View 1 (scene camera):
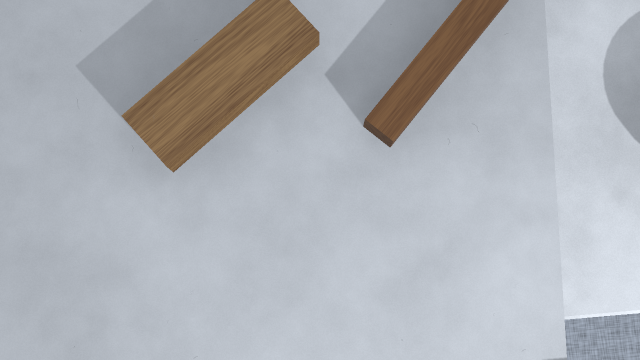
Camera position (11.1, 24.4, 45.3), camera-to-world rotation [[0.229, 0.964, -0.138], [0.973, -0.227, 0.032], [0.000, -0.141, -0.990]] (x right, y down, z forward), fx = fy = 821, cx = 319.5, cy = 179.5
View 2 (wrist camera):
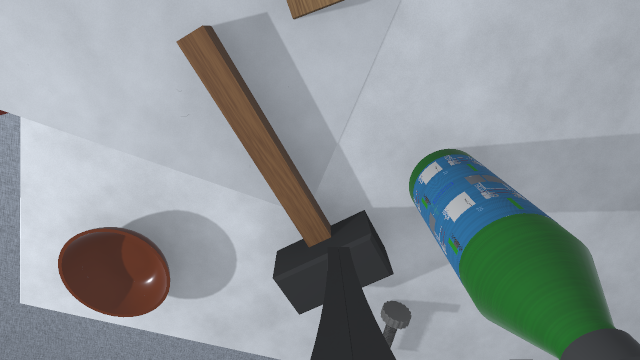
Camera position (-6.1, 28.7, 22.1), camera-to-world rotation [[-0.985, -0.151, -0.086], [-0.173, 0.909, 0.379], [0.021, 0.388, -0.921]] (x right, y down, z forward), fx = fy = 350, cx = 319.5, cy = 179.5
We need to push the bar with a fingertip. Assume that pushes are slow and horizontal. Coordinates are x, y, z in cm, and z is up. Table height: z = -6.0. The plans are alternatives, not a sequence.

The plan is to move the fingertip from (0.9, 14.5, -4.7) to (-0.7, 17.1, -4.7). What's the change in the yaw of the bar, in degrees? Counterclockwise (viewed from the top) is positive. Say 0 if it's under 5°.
0

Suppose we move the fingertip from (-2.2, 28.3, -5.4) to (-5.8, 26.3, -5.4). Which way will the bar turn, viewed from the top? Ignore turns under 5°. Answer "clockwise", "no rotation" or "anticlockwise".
anticlockwise

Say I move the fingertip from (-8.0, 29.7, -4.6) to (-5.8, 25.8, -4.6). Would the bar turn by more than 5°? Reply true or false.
false

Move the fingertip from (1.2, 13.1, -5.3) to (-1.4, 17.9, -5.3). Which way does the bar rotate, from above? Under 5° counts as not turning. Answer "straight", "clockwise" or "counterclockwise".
straight

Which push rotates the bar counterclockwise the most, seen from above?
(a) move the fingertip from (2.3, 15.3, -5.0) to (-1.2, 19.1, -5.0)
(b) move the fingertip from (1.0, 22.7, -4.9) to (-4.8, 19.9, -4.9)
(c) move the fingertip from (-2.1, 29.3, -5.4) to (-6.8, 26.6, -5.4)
(c)

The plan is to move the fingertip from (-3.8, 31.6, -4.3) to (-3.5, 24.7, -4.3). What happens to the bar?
It slides, and turns counterclockwise by about 10° (seen from above).

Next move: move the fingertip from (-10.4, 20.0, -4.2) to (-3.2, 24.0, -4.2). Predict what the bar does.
It slides, and turns clockwise by about 30° (seen from above).

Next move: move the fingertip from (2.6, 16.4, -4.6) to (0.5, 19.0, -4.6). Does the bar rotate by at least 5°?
No.

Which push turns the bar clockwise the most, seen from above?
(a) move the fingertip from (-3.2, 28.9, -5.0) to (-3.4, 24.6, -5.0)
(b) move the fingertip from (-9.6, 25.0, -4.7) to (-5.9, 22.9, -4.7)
(b)
